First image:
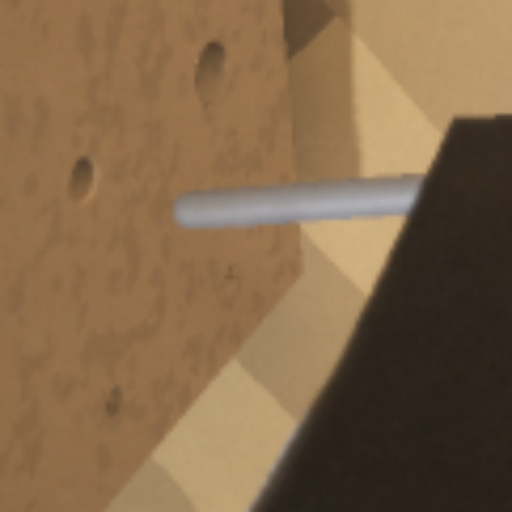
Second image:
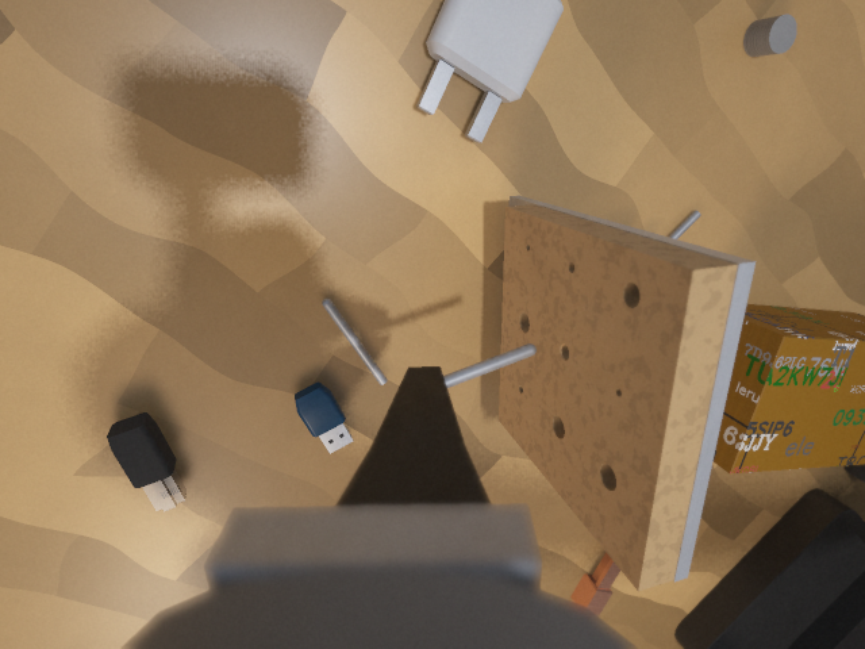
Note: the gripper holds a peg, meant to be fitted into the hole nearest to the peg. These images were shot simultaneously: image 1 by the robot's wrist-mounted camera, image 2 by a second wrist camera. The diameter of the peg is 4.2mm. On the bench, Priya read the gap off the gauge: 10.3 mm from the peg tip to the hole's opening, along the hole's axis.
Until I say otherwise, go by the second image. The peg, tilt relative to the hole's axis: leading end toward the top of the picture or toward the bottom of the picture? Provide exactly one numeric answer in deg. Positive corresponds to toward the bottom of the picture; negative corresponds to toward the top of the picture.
-11
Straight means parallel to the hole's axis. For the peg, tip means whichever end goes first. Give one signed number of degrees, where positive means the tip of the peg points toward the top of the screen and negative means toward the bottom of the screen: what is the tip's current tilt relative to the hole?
11
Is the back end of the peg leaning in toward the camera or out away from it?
away
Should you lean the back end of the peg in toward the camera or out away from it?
toward
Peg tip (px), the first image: (176, 211)
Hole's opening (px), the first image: (84, 180)
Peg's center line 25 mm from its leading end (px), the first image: (382, 196)
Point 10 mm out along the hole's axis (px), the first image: (166, 192)
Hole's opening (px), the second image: (564, 352)
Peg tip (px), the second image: (535, 347)
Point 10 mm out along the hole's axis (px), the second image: (537, 356)
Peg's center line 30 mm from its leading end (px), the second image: (450, 380)
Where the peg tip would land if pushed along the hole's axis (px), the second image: (563, 343)
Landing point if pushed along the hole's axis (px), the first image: (93, 198)
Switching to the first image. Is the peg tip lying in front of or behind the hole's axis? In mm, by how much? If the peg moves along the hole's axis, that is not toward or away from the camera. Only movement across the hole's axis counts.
Behind, 2.5 mm
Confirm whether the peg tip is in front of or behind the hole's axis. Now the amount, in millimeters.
Behind, 2.5 mm
